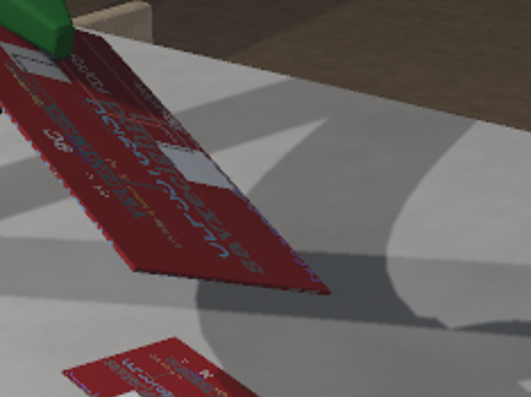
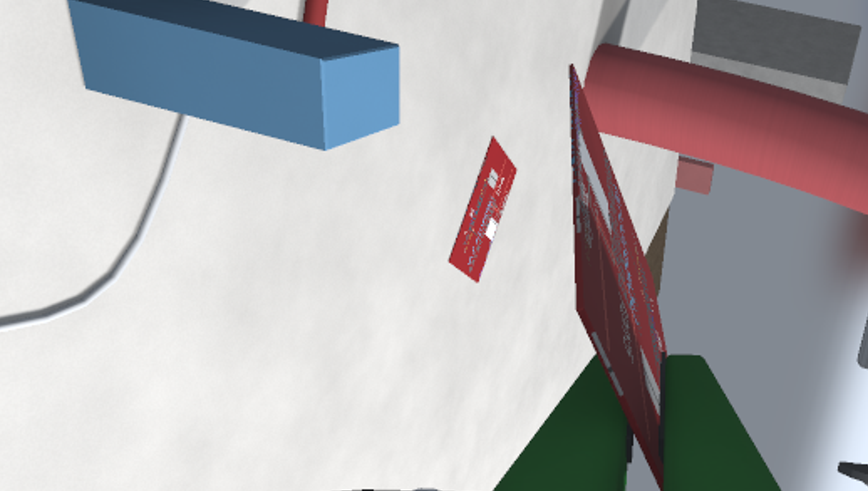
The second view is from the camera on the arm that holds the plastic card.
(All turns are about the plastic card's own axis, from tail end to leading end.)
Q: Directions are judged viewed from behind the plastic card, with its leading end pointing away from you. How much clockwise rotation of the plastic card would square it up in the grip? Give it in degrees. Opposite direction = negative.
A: 18
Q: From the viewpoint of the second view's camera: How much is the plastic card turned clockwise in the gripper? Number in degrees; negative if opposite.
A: -18
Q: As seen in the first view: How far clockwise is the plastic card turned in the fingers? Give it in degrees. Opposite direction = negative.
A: 18
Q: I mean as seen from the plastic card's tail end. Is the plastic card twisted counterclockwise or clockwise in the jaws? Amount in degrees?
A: counterclockwise, 18°
